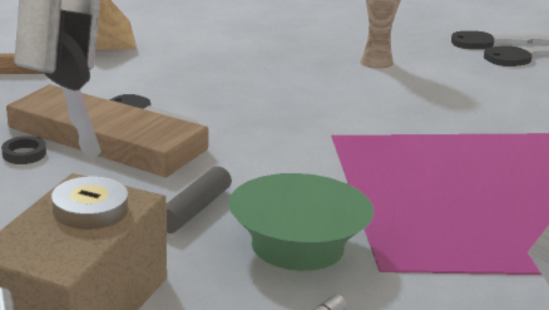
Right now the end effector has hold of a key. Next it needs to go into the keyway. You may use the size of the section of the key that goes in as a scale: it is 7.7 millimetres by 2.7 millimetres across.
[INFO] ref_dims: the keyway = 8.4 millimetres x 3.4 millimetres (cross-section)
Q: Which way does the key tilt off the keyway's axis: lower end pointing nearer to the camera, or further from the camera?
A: further
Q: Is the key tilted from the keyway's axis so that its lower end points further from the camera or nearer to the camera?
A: further
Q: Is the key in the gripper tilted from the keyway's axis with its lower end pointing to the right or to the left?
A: right
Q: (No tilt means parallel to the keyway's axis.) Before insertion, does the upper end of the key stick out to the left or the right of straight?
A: left
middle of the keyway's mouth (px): [89, 194]
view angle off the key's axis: 46.8°
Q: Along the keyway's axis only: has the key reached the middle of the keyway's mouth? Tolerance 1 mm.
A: no
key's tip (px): [92, 156]
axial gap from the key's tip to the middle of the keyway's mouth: 15.6 mm
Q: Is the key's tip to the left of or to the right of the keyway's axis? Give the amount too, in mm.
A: right, 1.8 mm
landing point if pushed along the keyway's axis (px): [94, 195]
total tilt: 21.1°
